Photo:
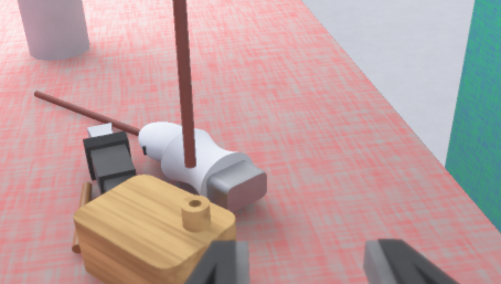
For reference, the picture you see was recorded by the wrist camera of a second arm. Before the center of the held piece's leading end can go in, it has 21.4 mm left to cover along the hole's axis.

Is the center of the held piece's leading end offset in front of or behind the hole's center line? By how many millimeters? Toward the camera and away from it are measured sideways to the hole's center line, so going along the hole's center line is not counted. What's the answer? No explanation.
In front, 1.1 mm
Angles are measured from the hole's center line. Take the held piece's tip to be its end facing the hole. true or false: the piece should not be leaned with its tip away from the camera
true
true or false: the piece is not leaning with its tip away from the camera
false
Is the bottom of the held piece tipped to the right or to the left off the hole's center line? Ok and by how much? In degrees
Left, 1°
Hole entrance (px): (195, 203)
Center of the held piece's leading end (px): (190, 165)
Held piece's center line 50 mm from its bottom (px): (183, 59)
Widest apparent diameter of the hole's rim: 13 px
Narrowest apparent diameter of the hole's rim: 7 px
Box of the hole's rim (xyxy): [188, 199, 201, 207]
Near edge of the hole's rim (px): (195, 207)
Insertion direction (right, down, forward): [0.07, 0.83, 0.56]
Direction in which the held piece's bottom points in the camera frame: [0.04, 0.81, 0.58]
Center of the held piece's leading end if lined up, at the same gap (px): (191, 164)
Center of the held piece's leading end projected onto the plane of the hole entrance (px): (194, 204)
